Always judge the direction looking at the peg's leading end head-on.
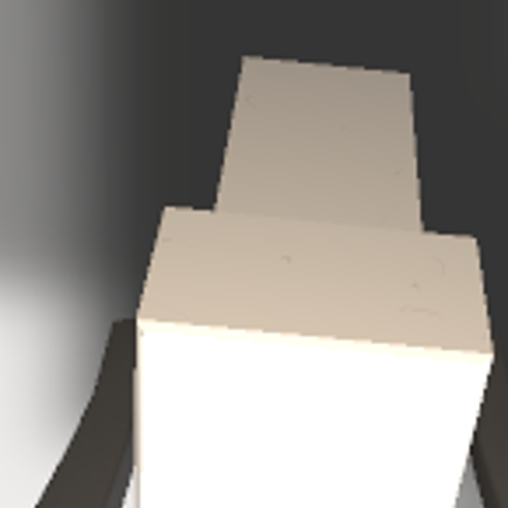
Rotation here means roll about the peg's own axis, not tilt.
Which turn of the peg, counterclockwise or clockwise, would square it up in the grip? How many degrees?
6 degrees clockwise
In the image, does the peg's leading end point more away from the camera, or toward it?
Away
